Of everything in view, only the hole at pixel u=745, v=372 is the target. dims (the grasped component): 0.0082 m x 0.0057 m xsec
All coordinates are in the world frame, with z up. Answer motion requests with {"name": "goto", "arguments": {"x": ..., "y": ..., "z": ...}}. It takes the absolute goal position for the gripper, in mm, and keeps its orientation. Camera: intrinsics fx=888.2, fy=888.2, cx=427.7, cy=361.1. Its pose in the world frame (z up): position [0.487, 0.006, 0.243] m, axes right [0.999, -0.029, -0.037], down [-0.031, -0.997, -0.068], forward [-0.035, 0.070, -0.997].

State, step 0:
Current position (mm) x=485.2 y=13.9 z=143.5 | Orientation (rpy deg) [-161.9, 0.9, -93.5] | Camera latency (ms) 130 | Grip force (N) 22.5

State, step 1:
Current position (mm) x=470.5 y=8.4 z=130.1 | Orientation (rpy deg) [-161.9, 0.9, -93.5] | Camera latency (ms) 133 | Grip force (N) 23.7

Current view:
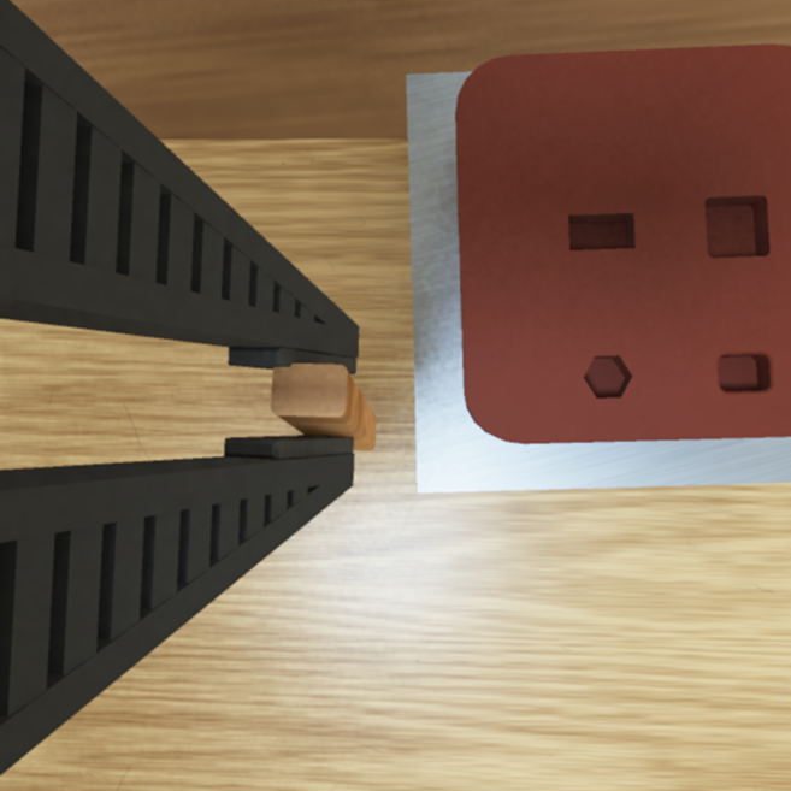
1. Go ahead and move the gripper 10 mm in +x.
{"name": "goto", "arguments": {"x": 480.5, "y": 8.4, "z": 130.1}}
